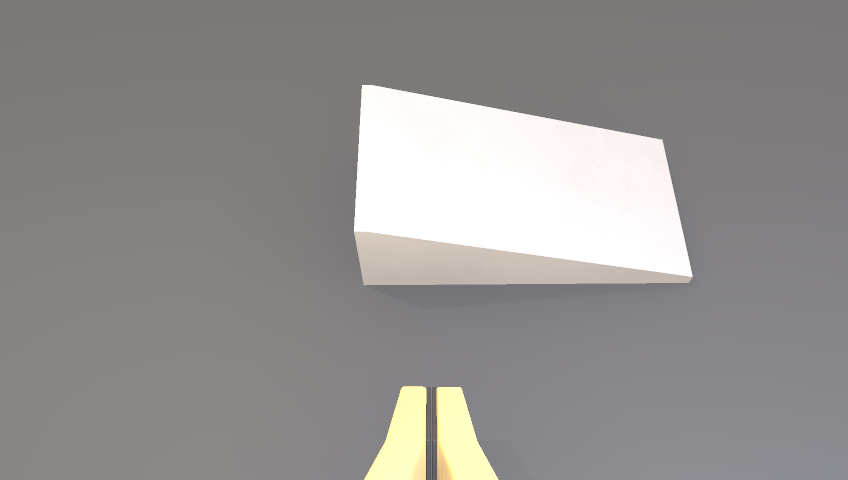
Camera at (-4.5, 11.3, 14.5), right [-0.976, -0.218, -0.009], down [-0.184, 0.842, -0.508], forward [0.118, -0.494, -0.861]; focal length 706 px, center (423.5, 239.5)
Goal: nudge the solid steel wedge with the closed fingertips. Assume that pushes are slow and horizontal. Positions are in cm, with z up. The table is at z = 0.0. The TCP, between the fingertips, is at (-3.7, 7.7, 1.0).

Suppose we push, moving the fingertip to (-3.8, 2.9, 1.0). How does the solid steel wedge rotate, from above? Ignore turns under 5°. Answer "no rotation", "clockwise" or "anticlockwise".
no rotation

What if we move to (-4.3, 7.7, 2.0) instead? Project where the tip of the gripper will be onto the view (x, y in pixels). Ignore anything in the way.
(466, 424)

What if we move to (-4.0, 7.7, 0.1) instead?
(448, 447)
